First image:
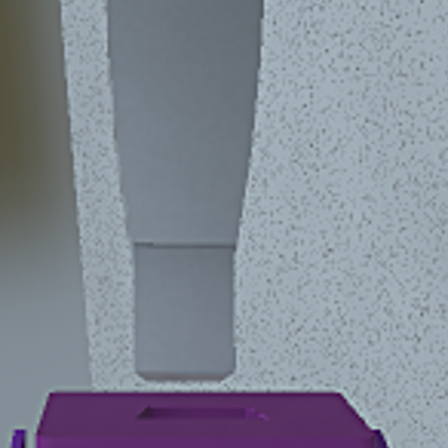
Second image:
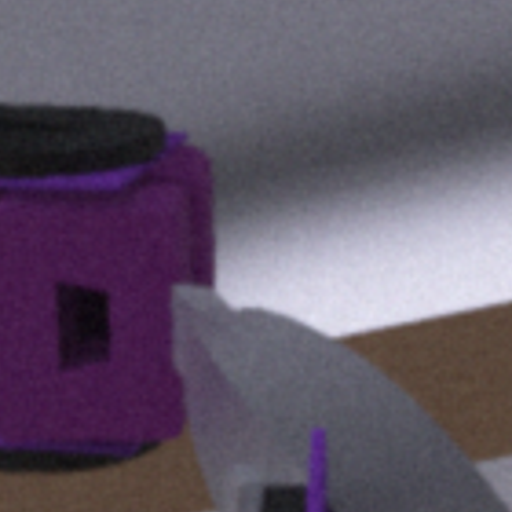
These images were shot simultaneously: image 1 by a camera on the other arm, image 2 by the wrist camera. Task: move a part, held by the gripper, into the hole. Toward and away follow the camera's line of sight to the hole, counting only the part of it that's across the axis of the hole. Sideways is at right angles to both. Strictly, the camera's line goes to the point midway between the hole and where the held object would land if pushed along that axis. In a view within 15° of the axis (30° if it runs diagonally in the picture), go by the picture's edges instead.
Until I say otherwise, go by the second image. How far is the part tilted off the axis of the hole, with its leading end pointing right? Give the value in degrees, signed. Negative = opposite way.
-18

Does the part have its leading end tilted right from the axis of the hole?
no

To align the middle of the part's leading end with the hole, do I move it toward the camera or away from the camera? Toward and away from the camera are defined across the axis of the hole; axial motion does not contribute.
away

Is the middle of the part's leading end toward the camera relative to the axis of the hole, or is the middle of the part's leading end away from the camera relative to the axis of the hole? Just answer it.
toward
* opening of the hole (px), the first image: (199, 412)
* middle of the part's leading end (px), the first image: (183, 378)
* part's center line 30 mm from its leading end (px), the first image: (182, 34)
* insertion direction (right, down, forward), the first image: [0.00, 1.00, 0.01]
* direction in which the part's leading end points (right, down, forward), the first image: [-0.01, 0.95, -0.32]
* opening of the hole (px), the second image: (84, 328)
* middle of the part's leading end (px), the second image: (193, 321)
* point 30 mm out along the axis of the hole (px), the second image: (25, 448)
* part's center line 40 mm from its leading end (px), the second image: (325, 483)
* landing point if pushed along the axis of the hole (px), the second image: (193, 318)
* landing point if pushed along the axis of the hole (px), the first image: (183, 388)
